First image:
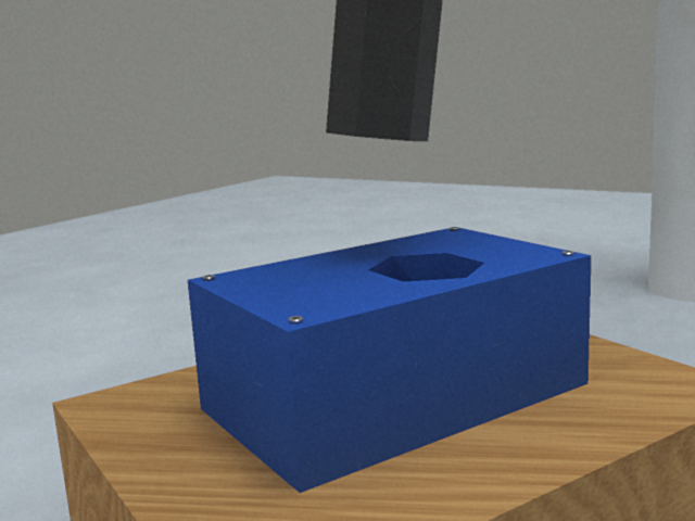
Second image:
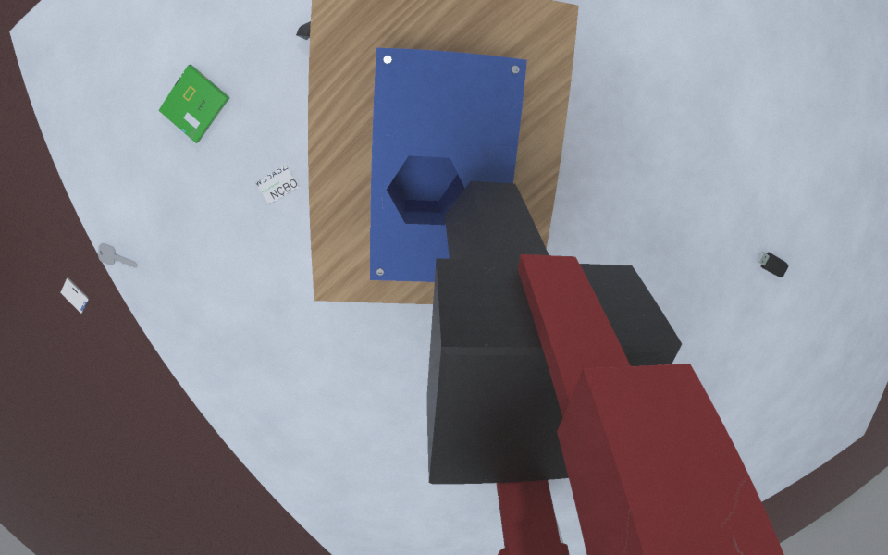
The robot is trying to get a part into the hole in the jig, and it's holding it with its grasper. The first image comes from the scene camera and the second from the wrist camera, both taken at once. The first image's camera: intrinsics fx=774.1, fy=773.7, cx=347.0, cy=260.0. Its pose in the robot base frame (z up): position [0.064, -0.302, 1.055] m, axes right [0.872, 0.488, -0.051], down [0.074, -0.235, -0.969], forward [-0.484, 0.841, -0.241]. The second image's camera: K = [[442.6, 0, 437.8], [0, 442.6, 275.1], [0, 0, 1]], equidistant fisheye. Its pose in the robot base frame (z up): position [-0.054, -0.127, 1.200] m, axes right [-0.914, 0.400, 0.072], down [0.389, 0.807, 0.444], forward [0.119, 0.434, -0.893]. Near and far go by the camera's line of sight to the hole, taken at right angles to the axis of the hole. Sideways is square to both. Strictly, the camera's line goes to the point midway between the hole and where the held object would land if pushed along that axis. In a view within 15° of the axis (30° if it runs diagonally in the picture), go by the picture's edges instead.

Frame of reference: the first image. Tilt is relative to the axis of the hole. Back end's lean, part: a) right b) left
a
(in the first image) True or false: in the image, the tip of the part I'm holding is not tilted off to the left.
False
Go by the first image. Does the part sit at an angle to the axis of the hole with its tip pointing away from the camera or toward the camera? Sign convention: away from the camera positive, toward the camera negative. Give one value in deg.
-3.8
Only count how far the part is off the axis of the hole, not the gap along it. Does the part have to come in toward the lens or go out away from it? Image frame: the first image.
in
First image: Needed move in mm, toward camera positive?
17 mm
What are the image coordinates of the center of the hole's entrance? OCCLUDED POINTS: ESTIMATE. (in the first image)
x=426, y=266
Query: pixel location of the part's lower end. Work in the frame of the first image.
x=377, y=137
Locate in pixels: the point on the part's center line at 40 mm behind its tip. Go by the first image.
x=388, y=18
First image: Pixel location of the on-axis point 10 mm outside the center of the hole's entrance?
x=425, y=237
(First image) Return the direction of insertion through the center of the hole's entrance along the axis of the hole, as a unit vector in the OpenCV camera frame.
[0.05, 0.97, 0.24]
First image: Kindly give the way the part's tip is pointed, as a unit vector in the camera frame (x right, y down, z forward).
[-0.09, 0.98, 0.18]
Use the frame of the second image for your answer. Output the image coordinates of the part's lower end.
x=488, y=217
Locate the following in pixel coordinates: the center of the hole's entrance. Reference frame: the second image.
x=427, y=191
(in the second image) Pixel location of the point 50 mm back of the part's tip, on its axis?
x=509, y=290
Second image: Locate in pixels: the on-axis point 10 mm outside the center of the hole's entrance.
x=428, y=196
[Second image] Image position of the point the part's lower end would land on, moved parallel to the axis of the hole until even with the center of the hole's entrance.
x=473, y=189
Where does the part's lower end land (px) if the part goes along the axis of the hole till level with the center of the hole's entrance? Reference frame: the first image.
x=382, y=255
